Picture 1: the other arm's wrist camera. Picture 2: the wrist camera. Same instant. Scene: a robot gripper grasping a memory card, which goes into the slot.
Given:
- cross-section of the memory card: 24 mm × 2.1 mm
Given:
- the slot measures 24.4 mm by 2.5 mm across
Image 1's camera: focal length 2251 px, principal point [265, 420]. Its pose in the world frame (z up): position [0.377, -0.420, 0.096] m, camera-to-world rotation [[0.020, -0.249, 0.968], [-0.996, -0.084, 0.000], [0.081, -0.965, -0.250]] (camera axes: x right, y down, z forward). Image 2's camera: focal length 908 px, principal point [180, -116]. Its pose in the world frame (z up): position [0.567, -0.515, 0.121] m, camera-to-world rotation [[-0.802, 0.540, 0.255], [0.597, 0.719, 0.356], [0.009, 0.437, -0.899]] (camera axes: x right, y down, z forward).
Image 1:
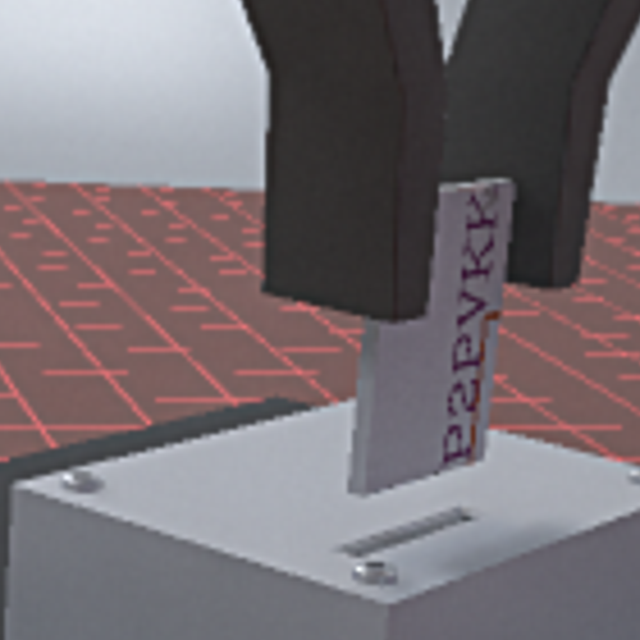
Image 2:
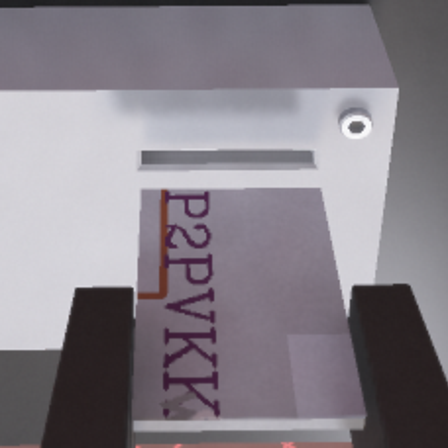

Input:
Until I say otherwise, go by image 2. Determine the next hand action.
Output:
It's lined up and straight, so slide it straight in.
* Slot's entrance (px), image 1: [412, 530]
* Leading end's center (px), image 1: [418, 476]
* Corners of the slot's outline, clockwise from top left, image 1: [339, 549], [462, 508], [481, 513], [358, 555]
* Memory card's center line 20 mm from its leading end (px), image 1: [436, 298]
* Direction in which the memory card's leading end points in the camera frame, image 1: [-0.08, 0.96, 0.25]
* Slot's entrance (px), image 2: [228, 160]
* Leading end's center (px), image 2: [230, 193]
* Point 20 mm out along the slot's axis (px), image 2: [237, 277]
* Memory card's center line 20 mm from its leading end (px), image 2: [240, 323]
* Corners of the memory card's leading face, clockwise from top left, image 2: [140, 188], [320, 186], [319, 198], [141, 199]
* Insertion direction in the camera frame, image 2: [-0.01, -0.44, 0.90]
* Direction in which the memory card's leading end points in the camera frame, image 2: [-0.01, -0.44, 0.90]
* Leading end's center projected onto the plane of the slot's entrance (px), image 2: [228, 160]
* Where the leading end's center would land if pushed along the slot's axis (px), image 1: [412, 530]
